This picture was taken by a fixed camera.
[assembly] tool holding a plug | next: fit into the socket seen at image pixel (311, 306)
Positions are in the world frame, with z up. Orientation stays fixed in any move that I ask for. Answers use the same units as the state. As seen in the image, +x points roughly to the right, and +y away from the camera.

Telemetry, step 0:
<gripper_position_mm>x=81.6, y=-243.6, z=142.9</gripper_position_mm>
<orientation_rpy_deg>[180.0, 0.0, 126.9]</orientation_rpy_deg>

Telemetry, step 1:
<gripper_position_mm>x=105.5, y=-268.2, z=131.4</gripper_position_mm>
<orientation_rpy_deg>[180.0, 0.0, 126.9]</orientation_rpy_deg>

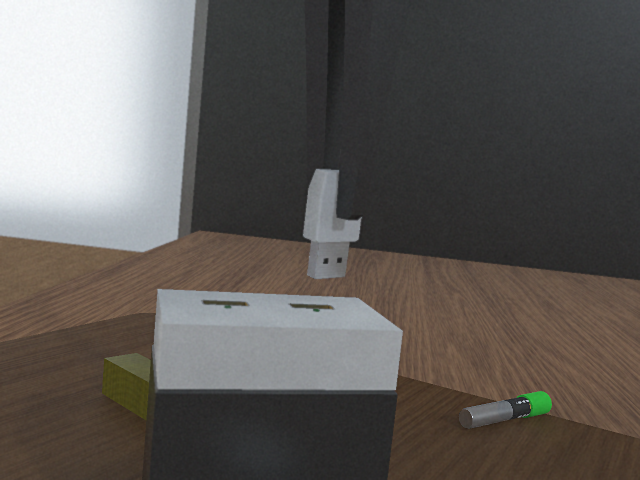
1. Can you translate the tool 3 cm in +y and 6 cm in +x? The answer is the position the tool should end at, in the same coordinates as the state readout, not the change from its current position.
x=165.5, y=-238.2, z=131.4
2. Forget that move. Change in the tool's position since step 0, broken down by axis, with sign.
x=23.9, y=-24.6, z=-11.5
